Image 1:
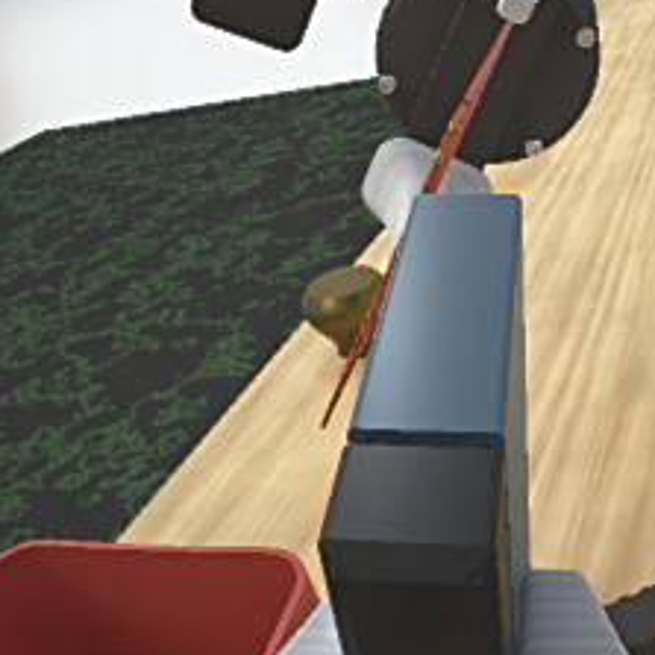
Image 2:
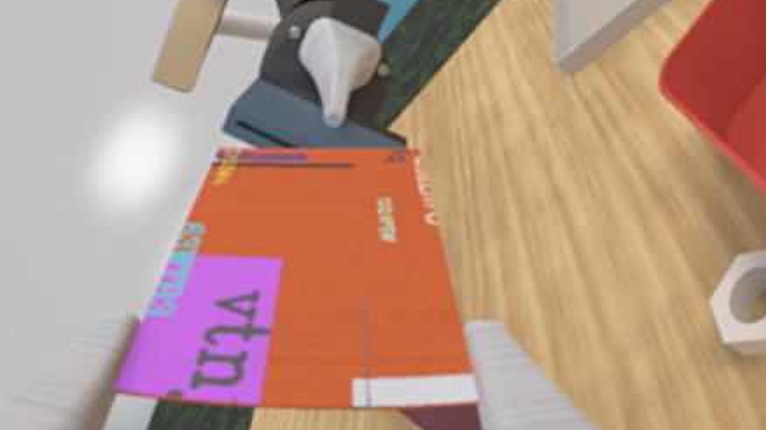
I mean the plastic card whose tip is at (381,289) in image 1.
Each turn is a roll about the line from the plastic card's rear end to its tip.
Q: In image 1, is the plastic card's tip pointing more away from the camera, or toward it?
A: Toward
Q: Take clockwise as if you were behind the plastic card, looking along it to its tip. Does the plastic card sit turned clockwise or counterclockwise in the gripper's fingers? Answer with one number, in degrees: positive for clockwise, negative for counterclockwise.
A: 0
